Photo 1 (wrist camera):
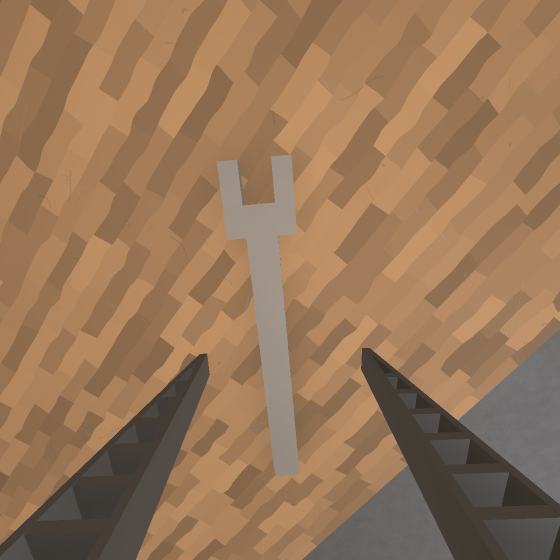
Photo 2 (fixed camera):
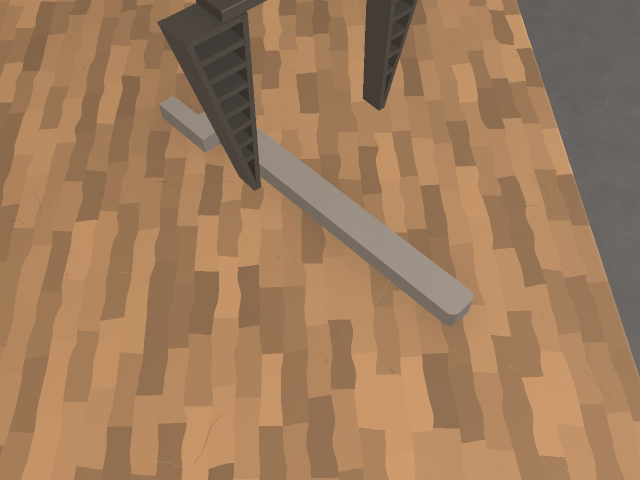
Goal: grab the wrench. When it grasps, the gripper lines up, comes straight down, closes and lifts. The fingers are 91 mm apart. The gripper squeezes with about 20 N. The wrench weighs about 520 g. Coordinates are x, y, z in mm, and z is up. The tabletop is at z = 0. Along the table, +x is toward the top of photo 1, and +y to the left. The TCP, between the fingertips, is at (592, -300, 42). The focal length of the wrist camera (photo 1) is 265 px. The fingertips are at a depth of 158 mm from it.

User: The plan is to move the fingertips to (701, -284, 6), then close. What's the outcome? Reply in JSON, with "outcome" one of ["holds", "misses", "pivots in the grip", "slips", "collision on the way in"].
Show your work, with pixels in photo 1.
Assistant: Open fingertips: (185, 176) and (331, 170)
Their height above the table: 6 mm
Way in: clear.
The fingers overlap it by 6 mm from their tips.
Width at the pads: 44 mm
Once gripped, the pads press on it head-on.
Weight: about 520 g
Center of mass: (272, 324), 103 mm horizontally from the middle of where it's gripped
That's more twist than the pads can resist.
Answer: {"outcome": "pivots in the grip"}
